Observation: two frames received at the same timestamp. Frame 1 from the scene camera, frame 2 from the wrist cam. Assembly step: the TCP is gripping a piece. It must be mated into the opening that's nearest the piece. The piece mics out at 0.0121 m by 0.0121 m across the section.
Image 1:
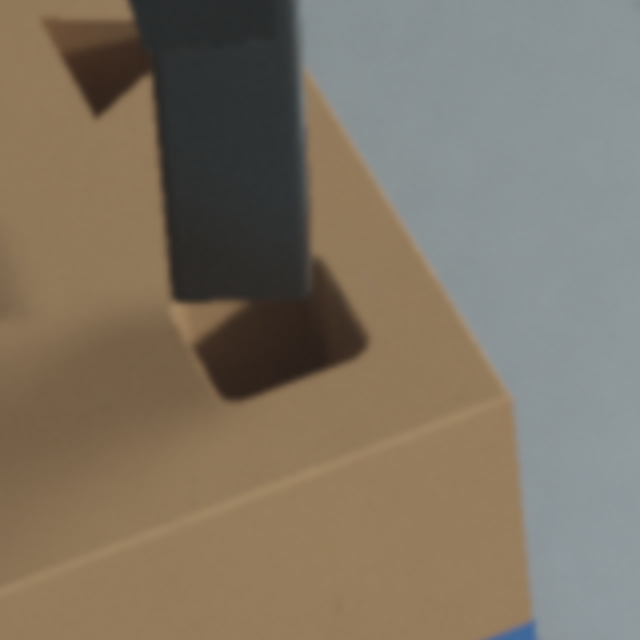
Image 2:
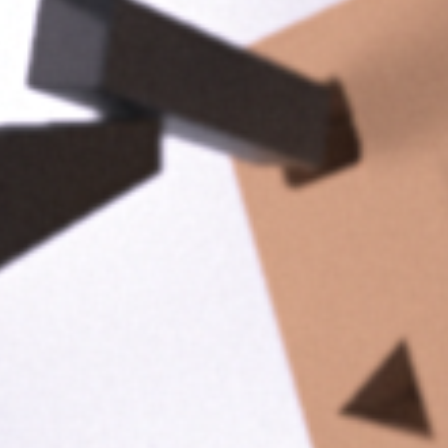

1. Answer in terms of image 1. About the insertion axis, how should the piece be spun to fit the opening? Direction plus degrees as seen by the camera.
CCW 21.9°
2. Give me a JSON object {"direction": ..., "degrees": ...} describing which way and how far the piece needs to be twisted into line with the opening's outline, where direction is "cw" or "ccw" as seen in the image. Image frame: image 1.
{"direction": "ccw", "degrees": 21.9}
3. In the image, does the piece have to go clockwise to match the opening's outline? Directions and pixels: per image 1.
No.
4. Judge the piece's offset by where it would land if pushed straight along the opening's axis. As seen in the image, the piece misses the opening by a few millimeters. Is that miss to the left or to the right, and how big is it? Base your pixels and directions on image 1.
To the left, 1.6 mm
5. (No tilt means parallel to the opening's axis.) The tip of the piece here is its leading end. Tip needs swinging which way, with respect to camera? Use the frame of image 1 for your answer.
Toward the camera.
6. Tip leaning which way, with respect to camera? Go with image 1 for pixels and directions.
Away from the camera.
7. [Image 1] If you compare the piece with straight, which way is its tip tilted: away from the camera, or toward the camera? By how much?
Away from the camera, 7.6 degrees
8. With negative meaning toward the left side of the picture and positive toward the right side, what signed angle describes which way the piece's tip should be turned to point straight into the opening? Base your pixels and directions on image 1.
+2.1°
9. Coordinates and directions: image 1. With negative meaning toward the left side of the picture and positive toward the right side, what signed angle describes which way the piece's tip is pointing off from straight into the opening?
-2.1°
